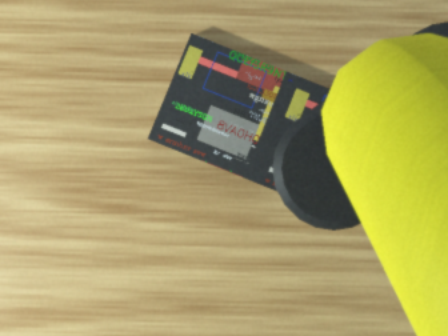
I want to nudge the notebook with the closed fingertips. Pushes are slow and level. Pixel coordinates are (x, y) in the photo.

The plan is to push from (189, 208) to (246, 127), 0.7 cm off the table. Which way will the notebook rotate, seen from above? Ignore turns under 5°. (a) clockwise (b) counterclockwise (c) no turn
c
